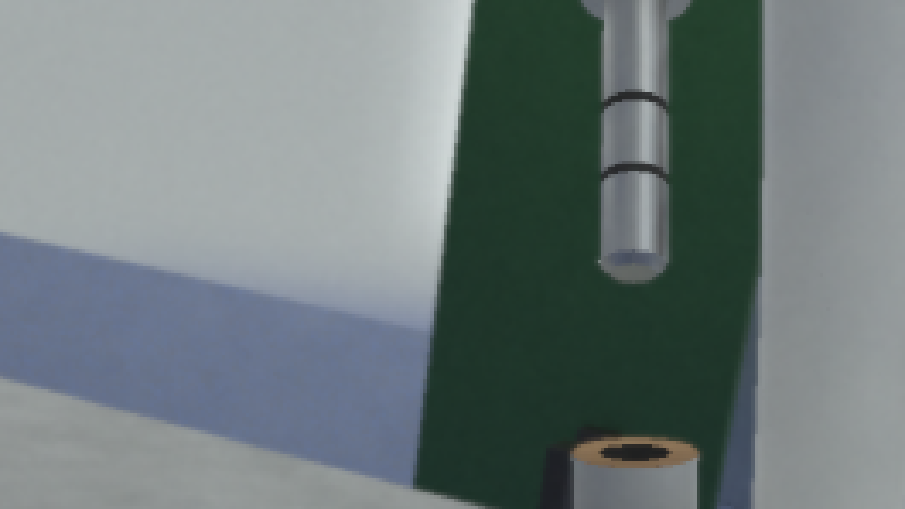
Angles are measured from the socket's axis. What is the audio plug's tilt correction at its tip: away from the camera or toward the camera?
The tip needs 31° away from the camera.
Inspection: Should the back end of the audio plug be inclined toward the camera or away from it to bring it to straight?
The back end should be inclined 31° toward the camera.
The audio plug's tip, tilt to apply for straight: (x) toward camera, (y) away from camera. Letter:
y
